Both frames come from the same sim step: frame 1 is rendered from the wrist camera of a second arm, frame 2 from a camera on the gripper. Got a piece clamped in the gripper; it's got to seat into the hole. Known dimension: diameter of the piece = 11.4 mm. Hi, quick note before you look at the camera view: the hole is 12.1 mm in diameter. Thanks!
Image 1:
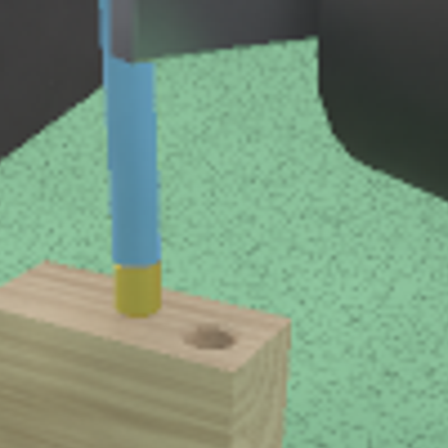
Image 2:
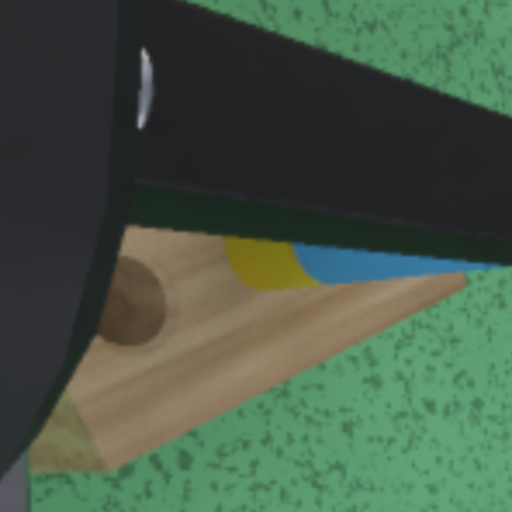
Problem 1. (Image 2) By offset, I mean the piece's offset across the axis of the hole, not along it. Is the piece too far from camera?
Yes
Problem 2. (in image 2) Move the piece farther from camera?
No
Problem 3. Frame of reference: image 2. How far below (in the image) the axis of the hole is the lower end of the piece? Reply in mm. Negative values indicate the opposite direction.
-4.6
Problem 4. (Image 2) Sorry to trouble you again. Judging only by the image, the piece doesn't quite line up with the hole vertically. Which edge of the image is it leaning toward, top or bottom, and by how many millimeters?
Top, 4.6 mm
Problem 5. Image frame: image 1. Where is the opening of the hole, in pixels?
[209, 335]
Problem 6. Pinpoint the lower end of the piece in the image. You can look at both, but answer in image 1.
[138, 310]
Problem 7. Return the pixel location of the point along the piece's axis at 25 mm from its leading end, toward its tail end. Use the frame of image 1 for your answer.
[135, 211]
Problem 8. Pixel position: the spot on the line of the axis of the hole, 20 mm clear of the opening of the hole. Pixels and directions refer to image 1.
[212, 256]
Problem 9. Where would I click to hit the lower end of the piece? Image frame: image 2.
[254, 252]
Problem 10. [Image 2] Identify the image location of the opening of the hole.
[129, 300]
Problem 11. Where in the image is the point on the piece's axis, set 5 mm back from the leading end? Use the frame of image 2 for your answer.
[280, 249]
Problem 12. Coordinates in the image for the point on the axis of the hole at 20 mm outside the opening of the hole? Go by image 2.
[237, 289]
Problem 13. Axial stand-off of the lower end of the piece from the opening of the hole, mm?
2.2 mm
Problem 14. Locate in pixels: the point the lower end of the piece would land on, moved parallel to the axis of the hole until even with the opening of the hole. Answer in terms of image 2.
[243, 253]
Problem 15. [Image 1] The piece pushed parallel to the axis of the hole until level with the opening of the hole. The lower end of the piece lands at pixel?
[138, 318]
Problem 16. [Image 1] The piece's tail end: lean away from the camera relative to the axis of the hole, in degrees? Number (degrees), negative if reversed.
1.9
